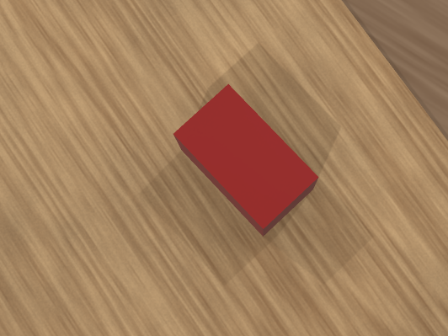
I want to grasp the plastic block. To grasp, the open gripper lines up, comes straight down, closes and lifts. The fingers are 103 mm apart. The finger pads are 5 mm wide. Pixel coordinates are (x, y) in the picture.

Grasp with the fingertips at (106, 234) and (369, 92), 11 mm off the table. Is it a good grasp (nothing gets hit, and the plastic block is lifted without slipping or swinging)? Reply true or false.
true
